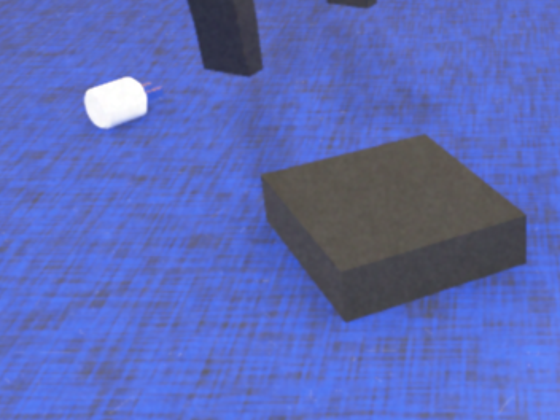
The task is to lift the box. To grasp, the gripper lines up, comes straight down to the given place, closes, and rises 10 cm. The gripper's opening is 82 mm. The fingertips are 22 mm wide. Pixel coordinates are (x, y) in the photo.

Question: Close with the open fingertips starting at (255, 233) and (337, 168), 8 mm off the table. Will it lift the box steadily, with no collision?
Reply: No
